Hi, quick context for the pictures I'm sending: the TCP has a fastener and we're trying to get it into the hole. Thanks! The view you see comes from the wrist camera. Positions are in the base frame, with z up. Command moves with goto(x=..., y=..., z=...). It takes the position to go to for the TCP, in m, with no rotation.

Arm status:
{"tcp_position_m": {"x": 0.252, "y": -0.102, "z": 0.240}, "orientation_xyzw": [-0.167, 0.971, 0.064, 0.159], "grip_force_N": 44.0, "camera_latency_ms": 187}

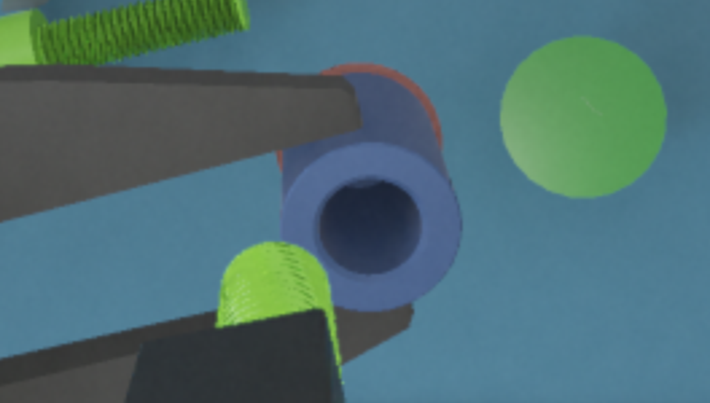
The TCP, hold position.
goto(x=0.252, y=-0.102, z=0.240)
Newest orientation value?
[-0.167, 0.971, 0.064, 0.159]
